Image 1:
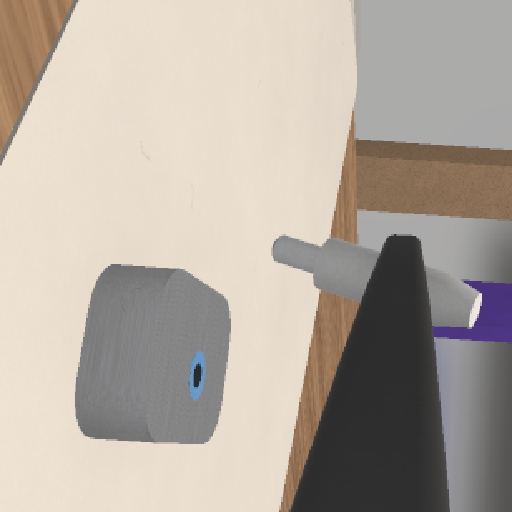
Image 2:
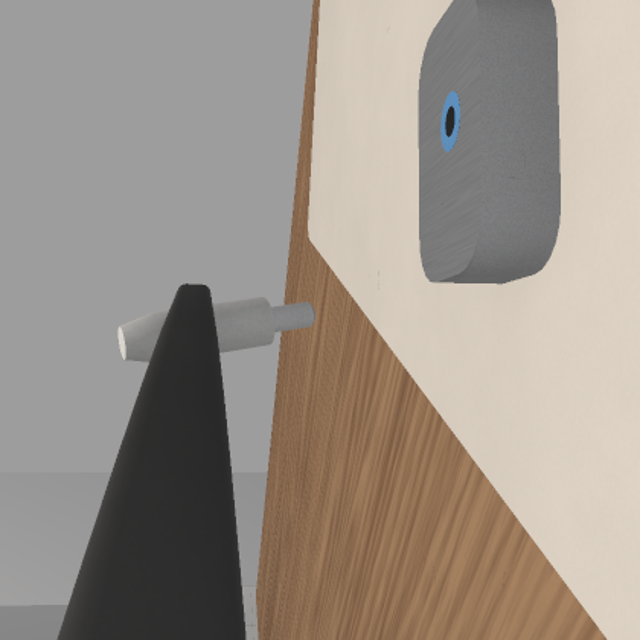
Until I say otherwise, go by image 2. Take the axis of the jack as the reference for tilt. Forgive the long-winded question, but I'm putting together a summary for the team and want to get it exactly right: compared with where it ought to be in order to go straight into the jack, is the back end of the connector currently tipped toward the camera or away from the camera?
Toward
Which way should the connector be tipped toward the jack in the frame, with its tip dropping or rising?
dropping
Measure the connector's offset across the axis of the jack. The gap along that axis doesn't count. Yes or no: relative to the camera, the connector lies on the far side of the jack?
Yes
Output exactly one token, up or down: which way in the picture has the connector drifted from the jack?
down
